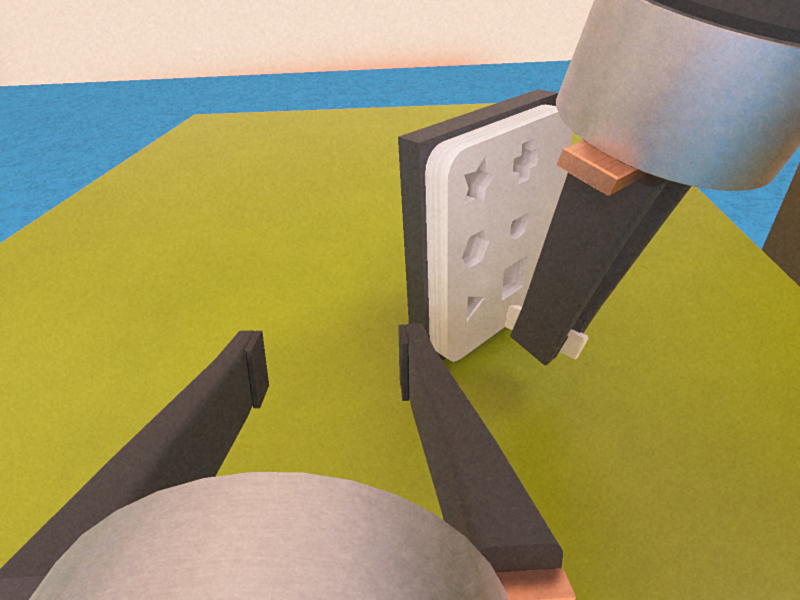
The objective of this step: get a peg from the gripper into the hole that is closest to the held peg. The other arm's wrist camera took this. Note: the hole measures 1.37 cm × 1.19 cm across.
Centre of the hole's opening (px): (473, 304)
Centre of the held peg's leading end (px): (509, 312)
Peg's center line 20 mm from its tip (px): (548, 329)
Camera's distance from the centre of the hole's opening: 24.7 cm
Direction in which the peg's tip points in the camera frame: [-0.79, -0.39, 0.47]
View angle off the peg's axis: 74°
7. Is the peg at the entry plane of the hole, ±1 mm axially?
No
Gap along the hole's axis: 17.7 mm
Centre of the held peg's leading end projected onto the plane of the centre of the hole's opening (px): (481, 297)
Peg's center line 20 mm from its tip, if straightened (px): (545, 330)
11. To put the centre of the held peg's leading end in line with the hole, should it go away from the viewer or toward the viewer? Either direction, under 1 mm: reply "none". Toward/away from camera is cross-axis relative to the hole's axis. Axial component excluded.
Toward
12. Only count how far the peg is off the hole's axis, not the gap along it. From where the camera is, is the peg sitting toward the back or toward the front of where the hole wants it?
back
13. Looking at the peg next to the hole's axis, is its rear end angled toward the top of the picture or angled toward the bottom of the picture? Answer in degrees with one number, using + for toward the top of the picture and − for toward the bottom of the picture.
+3
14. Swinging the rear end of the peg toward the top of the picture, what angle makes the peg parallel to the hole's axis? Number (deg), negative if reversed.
-3
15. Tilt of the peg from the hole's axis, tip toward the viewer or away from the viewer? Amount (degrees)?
11° toward
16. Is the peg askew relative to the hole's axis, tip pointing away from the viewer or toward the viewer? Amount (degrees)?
11° toward
